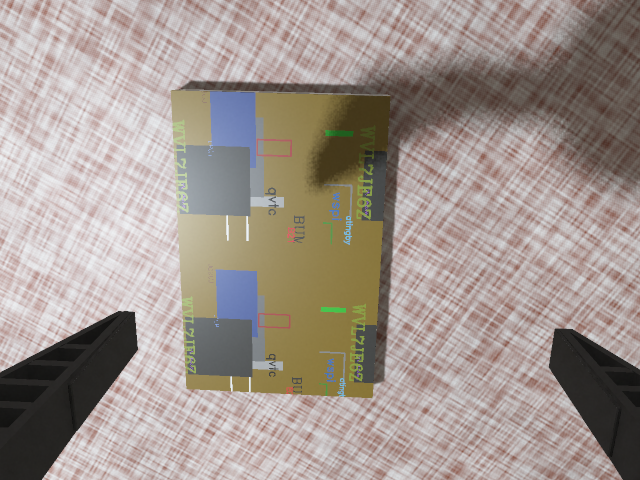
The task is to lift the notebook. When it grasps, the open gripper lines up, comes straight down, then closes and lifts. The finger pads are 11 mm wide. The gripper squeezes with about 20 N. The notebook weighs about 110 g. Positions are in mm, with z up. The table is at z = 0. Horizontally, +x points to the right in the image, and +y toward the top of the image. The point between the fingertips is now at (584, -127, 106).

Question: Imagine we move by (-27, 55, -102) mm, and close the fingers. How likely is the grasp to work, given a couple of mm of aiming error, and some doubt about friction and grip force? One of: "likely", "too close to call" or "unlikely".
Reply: likely

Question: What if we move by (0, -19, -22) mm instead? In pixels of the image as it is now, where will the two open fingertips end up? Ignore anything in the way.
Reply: (167, 354) and (519, 369)

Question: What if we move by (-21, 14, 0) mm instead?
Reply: (53, 279) and (474, 295)

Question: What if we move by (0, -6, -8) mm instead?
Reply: (148, 336) and (539, 352)

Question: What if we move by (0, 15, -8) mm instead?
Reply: (140, 267) and (546, 282)
